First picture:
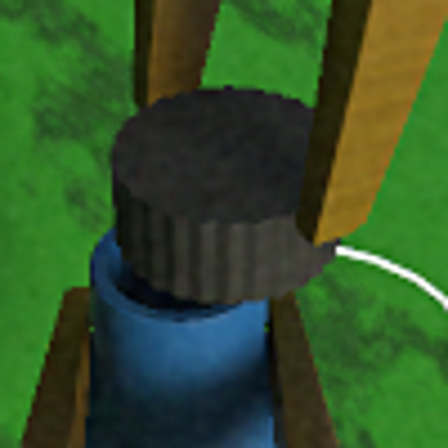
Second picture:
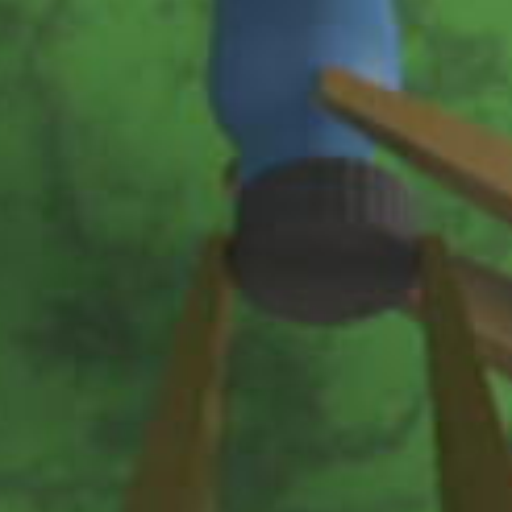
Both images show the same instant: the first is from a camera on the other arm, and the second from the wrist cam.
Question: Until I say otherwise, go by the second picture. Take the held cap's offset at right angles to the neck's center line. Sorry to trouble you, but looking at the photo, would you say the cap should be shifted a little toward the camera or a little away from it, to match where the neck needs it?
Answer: away
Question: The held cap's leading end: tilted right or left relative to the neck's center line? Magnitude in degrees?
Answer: 1° right
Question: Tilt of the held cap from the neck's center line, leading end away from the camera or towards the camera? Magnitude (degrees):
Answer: 0°
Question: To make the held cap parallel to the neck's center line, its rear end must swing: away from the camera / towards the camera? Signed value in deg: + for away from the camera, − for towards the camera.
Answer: 0
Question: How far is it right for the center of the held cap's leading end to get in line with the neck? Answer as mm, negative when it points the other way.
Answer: -3.5
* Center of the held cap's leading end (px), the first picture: [227, 227]
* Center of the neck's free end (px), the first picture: [179, 261]
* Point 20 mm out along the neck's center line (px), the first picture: [179, 140]
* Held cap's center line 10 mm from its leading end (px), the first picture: [228, 166]
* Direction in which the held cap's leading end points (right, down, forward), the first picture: [0.01, 0.90, 0.44]
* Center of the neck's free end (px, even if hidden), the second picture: [303, 210]
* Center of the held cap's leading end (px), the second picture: [324, 214]
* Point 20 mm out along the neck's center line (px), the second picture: [304, 304]
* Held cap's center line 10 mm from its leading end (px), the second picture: [324, 262]
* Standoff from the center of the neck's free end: 5.6 mm
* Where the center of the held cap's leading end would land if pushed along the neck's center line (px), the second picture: [323, 189]
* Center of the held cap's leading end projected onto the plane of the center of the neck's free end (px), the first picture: [226, 259]
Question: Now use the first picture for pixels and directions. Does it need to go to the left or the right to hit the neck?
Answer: left
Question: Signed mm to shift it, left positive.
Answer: 6.3 mm
